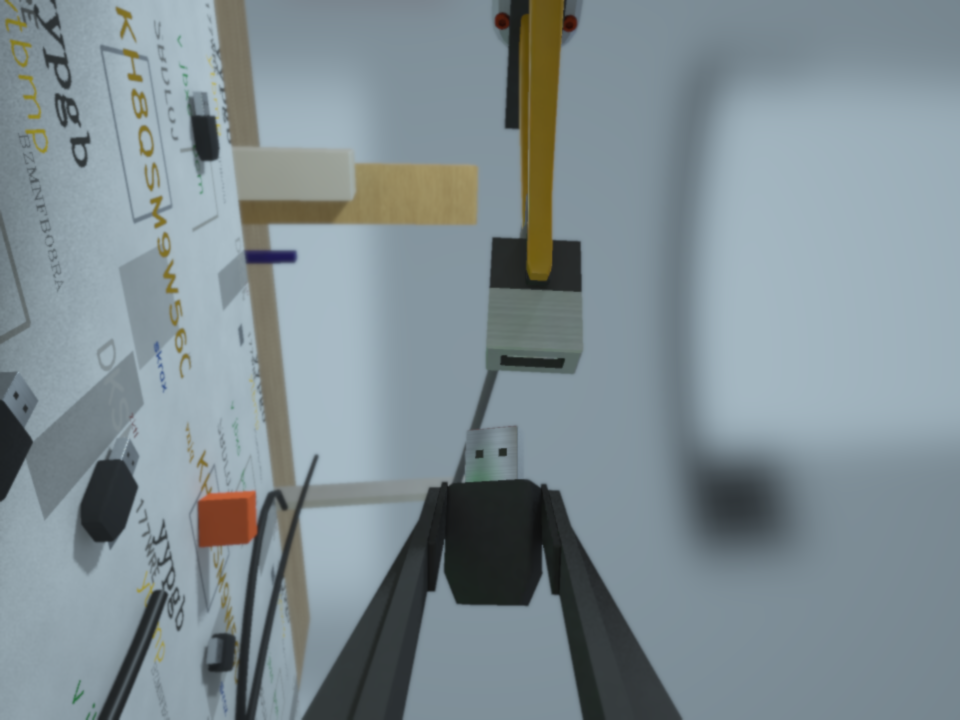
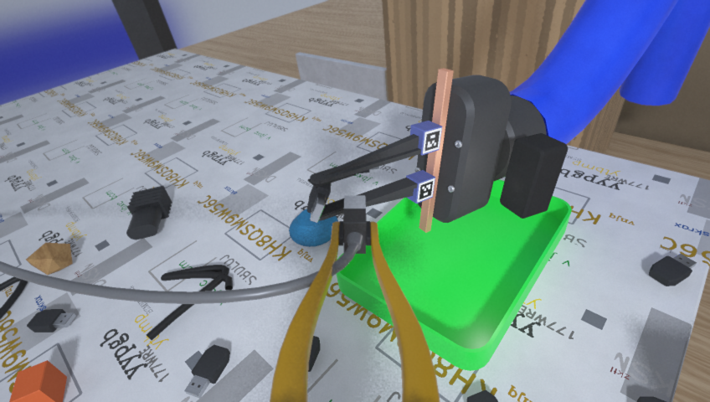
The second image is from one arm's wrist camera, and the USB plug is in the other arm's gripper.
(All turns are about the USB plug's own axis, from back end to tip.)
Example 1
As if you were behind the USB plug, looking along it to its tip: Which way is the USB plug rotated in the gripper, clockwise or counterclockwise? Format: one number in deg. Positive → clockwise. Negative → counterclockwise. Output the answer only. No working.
-21
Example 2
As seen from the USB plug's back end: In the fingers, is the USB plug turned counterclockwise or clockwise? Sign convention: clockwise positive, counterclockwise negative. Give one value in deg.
-21
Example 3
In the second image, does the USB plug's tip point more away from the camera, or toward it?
toward
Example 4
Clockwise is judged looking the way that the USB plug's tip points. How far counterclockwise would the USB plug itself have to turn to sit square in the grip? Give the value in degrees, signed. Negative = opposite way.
-21
